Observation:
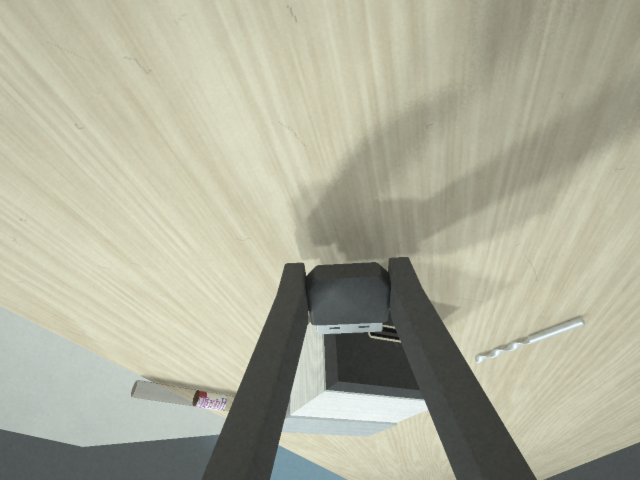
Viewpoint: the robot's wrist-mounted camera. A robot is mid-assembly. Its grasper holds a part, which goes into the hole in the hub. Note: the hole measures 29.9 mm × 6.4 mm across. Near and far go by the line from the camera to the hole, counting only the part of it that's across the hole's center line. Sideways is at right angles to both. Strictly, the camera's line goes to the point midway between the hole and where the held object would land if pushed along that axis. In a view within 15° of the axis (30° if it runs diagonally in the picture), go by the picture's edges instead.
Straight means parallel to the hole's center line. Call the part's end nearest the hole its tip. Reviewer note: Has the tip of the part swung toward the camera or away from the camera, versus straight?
The tip has swung 16.6° away from the camera.
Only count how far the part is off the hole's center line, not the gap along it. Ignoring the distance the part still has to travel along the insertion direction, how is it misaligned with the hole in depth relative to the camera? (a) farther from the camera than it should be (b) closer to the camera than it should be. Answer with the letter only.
b
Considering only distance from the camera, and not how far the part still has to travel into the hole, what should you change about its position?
Move it farther from the camera
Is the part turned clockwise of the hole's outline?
Yes.
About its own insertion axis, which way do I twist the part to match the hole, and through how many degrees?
Counterclockwise, through 3.5 degrees.
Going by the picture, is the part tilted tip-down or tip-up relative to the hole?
tip-down
